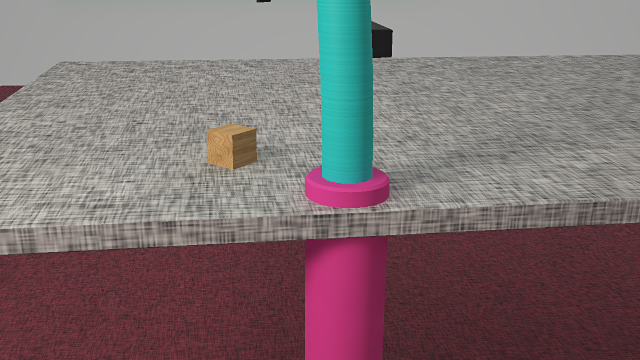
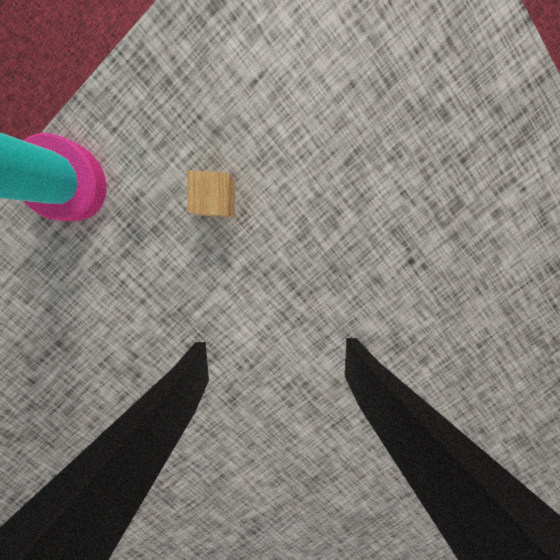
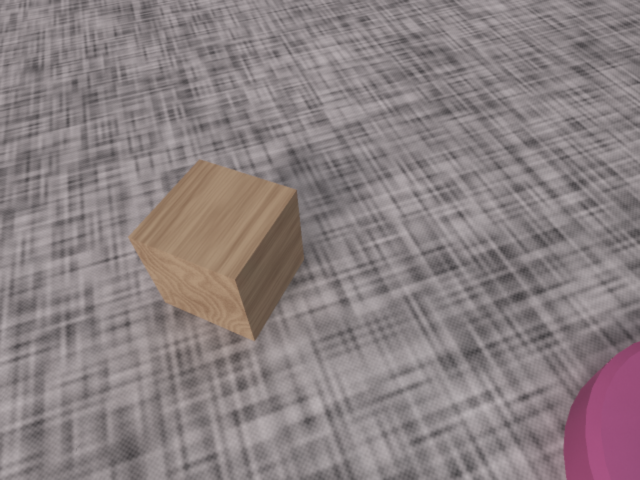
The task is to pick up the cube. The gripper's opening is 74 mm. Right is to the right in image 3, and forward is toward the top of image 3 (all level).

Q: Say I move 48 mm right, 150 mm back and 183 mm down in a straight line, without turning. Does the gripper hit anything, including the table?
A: Yes
